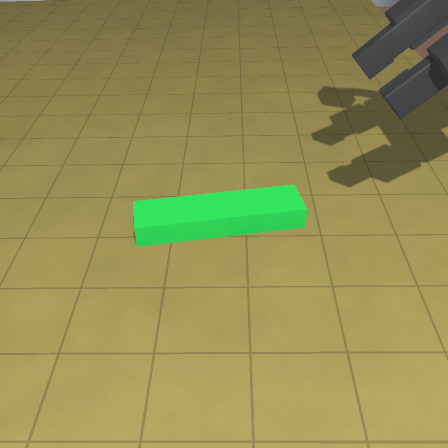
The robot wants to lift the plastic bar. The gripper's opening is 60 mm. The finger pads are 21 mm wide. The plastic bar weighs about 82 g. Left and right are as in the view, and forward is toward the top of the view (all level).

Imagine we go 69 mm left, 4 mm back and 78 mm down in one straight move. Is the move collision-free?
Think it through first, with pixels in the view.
Path of the gripper's tip: [373, 84] to [274, 182]
Height above the table: 110 mm to 32 mm
Nothing is in the way.
Answer: Yes.
